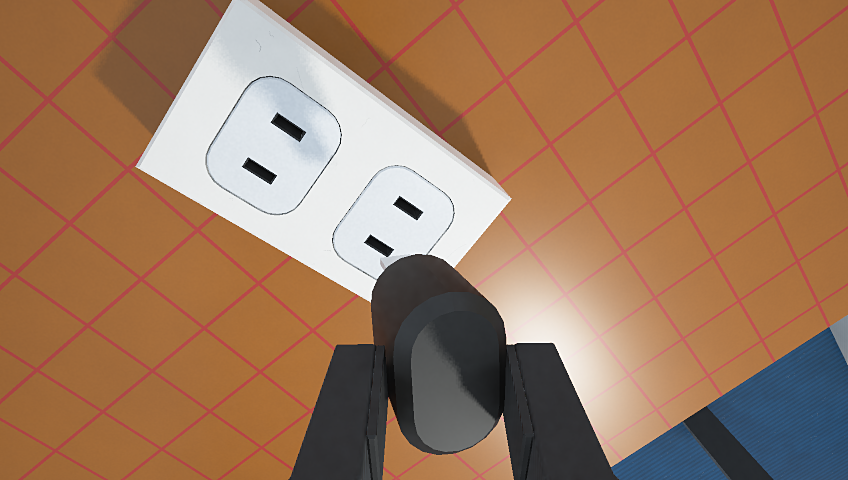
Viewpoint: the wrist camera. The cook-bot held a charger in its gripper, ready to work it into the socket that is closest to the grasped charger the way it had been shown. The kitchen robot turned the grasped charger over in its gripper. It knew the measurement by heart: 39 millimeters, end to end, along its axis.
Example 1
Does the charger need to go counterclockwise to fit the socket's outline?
No

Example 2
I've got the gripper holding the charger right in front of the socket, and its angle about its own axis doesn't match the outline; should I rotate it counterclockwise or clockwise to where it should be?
Rotate it 39° clockwise.

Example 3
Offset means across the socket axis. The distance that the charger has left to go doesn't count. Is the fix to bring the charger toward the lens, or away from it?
Toward the lens, 2.3 mm.

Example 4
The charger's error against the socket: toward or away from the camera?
Away

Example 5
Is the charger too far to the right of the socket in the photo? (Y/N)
N

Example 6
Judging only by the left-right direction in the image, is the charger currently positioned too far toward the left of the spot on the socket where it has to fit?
Yes

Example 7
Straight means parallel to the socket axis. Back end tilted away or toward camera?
toward

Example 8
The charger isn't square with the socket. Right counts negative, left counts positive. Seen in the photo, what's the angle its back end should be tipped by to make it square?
9°

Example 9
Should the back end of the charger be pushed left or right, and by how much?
Left, 9°

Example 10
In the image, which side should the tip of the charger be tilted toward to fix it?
Right
